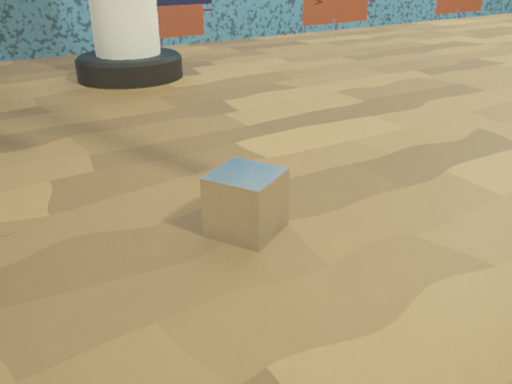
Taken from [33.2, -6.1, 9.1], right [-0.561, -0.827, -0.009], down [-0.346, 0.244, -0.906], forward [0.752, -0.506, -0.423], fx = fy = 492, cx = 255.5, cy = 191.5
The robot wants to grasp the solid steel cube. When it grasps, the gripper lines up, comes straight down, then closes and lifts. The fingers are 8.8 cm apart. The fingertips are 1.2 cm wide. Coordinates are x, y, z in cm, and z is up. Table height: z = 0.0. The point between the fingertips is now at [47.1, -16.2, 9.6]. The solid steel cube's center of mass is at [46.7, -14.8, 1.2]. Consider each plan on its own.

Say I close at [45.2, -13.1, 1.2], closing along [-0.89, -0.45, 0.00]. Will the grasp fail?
Yes

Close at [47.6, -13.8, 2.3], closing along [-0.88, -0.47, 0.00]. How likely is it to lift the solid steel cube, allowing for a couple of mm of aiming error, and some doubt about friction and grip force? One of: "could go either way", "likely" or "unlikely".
could go either way

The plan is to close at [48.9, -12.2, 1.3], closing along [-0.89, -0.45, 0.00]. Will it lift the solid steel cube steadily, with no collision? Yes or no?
No

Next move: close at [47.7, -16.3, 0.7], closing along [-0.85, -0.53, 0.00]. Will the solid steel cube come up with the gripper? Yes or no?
No

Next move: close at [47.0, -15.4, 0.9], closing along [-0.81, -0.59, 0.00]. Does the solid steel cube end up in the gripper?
Yes.

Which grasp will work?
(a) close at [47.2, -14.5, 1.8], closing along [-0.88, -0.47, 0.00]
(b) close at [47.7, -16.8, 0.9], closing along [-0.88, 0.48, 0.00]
(a)

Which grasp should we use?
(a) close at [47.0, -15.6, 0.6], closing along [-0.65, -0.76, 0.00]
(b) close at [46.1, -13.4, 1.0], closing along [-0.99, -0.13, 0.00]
(a)

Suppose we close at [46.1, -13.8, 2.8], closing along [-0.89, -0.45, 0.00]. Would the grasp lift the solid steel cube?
No.

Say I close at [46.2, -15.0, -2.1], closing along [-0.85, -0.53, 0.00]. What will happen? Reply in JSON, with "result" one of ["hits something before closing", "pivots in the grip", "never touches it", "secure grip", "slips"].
{"result": "hits something before closing"}
